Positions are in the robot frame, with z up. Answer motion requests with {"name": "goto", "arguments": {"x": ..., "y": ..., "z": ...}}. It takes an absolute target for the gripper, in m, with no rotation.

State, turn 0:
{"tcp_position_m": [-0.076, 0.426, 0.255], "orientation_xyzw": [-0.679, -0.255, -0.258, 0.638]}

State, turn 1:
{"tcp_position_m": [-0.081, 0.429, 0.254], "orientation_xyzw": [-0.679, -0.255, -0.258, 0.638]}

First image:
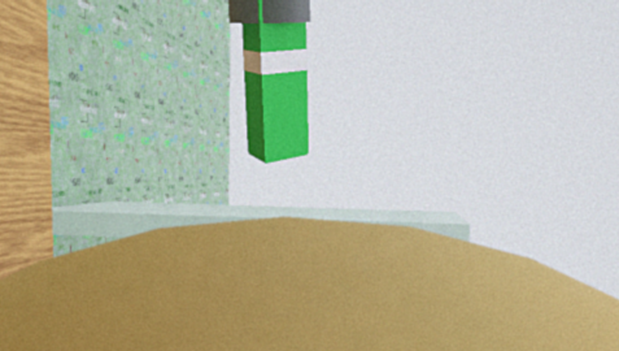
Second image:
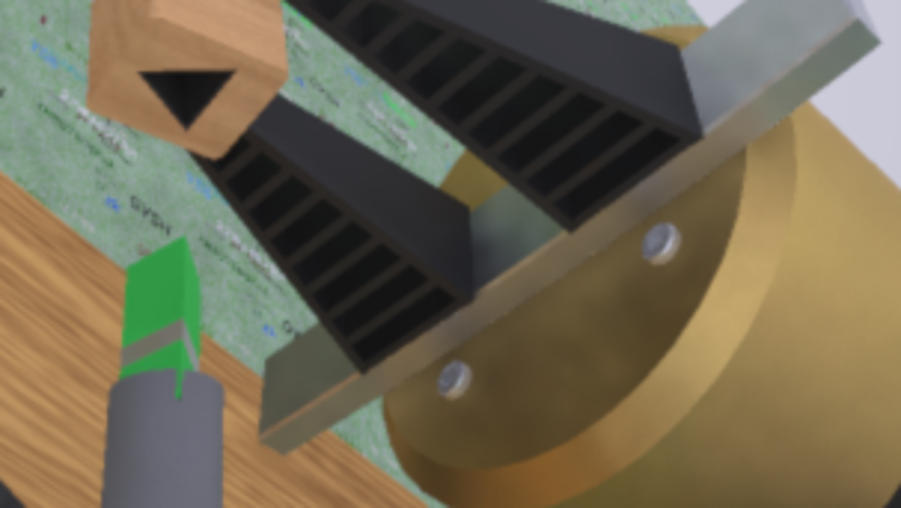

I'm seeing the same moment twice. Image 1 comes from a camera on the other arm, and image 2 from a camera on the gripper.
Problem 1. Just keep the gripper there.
{"name": "goto", "arguments": {"x": -0.081, "y": 0.429, "z": 0.254}}
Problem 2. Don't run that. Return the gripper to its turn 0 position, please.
{"name": "goto", "arguments": {"x": -0.076, "y": 0.426, "z": 0.255}}
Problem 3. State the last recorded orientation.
[-0.679, -0.255, -0.258, 0.638]
